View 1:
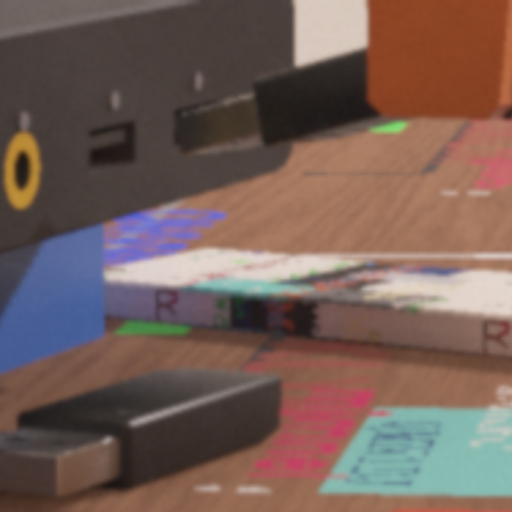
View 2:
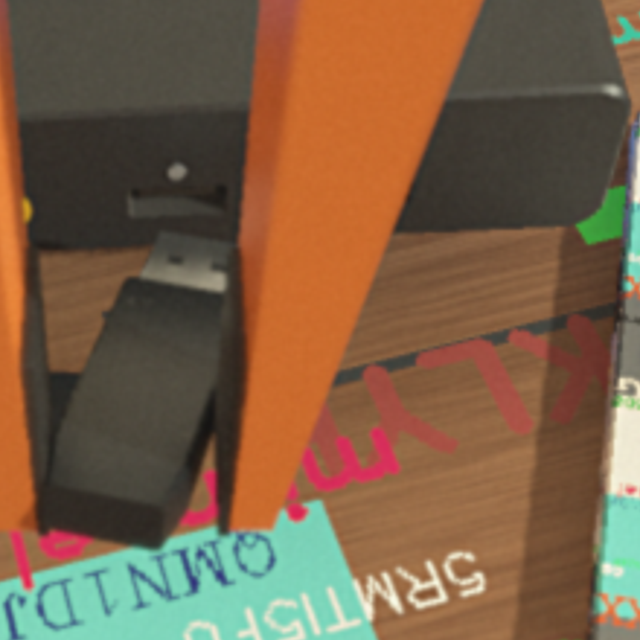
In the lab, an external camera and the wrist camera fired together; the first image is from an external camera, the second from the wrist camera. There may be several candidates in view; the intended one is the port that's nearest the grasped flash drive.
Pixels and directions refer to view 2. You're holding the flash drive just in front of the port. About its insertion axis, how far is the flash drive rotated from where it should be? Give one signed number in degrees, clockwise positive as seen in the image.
+4°

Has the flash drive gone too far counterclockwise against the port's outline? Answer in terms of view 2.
No

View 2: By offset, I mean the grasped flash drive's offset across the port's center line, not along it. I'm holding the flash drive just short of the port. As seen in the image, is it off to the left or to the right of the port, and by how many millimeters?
To the right, 3.3 mm

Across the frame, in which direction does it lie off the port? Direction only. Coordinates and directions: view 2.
right

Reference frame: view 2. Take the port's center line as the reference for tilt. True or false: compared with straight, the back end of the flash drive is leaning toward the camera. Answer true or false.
true

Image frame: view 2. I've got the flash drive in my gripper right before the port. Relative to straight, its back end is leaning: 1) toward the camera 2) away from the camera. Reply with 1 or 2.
1

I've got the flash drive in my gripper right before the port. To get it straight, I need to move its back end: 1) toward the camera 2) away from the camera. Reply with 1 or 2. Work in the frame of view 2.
2

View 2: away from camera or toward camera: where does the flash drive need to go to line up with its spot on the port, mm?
away from camera, 1.5 mm

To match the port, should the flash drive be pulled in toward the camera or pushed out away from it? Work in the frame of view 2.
Pushed out

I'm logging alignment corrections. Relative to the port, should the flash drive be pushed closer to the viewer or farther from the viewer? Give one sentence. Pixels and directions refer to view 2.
It should be pushed farther from the viewer.

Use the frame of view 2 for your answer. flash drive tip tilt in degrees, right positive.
14
